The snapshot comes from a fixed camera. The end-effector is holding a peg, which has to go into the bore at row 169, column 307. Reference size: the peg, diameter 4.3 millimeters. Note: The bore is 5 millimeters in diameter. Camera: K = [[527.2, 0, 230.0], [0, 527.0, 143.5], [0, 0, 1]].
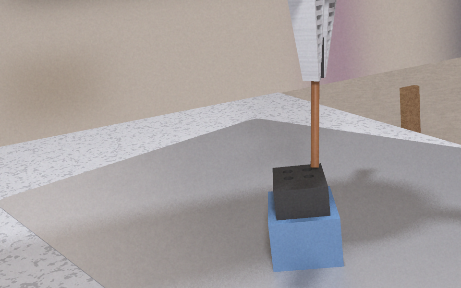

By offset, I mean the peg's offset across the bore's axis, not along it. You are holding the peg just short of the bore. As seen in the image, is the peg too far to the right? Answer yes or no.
Yes
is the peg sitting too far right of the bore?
yes
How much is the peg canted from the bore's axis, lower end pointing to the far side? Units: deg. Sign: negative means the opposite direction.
-16
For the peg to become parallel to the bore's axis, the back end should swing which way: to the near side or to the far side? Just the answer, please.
Near side
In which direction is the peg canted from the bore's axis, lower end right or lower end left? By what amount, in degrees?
5° left
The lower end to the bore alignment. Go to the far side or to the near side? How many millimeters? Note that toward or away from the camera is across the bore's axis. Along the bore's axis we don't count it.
0.9 mm to the near side
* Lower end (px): x=314, y=167
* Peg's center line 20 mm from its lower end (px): x=315, y=128
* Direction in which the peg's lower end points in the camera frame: [0.00, 1.00, 0.02]
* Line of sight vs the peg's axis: 86°
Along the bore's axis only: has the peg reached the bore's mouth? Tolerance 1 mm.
Yes
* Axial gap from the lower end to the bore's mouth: 0.8 mm
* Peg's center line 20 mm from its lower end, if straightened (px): x=311, y=129
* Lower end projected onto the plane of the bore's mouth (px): x=314, y=168
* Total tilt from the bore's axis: 16°
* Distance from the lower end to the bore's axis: 4.0 mm
